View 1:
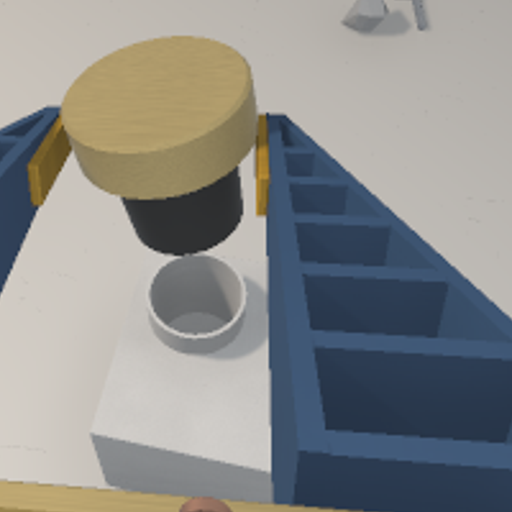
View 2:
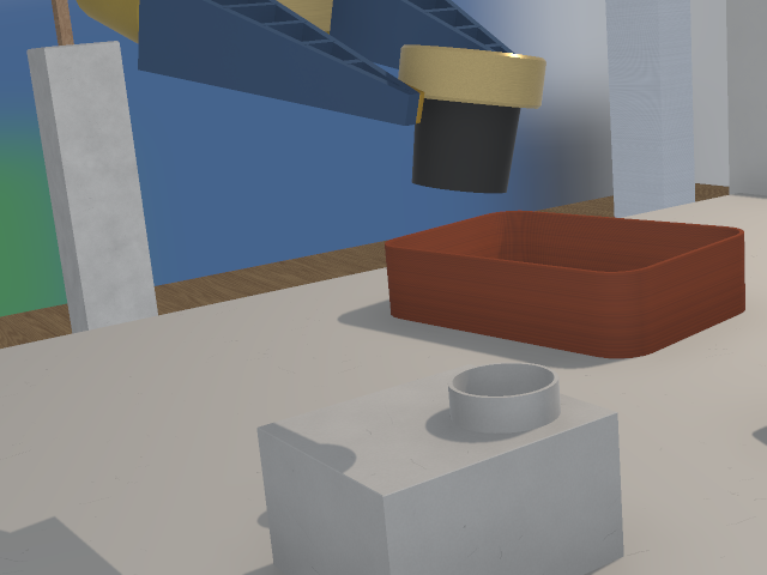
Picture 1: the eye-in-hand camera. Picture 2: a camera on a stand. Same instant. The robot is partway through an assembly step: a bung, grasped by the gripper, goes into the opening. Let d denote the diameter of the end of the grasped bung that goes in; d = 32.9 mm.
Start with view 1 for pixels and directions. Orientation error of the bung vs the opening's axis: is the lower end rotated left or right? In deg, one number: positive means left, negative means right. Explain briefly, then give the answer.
Lower end at (187,212)
30 mm back along its center line: (165,128)
If it were straight, that would be at (184,134)
The difference has a component of 19.5 px left
At about 4.08 px/mm, that's 19.5 / 4.08 = 4.8 mm
Its rear end leans asin(4.8 / 30) = 9° that way, so its lower end points right
So: -9
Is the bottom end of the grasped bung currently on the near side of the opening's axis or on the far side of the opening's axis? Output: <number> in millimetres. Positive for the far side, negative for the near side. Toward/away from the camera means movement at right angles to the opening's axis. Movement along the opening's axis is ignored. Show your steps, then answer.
View 1: lower end at (187,212), opening at (196,292)
View 2: lower end at (459,186), opening at (502,379)
Let g be the gap along the axis, d the offset away from view 1's camera, and s the offset to the right in view 1
s ≈ -1.7 mm
In view 1 it looks 21.7 mm out along the axis: 0.53 g + 0.85 d + 0.01 s = 21.7
In view 2 it looks 62.6 mm out along the axis: 0.95 g - 0.2 d - 0.25 s = 62.6
Solving: g = 62.6 mm, d = -13.5 mm
So: -13.5
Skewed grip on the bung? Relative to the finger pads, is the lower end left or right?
right
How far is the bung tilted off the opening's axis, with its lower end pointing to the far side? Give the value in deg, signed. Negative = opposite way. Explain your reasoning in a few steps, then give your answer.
If it were straight, the bung would be seen about 39° from end-on
It's seen about 46° from end-on
Its rear end leans 46 - 39 = 7° to the far side, so its lower end points to the near side
So: -7
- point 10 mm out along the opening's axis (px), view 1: (195,277)
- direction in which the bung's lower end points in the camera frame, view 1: [0.20, 0.75, 0.63]
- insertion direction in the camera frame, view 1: [0.04, 0.70, 0.72]
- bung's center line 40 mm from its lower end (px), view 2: (472,60)
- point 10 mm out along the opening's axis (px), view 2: (500,349)
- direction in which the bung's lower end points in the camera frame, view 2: [-0.10, 0.98, 0.19]
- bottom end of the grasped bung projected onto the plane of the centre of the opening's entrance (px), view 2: (472,371)
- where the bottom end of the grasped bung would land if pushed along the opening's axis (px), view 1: (192,327)
